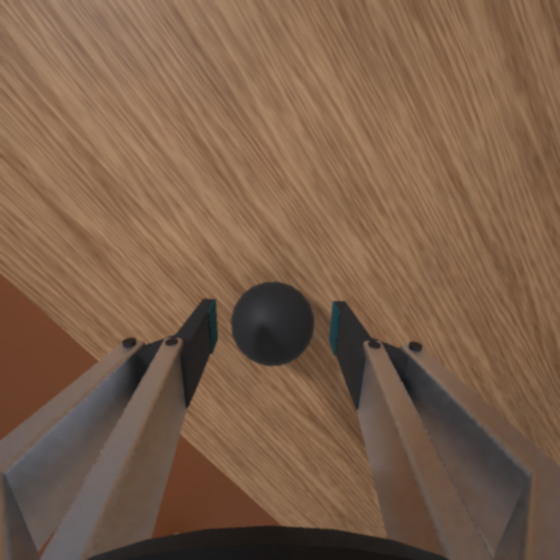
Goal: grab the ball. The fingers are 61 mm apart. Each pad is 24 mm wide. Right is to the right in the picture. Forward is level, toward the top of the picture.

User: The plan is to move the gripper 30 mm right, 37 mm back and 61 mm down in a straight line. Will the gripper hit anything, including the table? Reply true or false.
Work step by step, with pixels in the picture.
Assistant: Path of the gripper's tip: [274, 320] to [312, 326]
Height above the table: 91 mm to 30 mm
After 38 mm, a finger hits the ball at [250, 338].
Answer: true
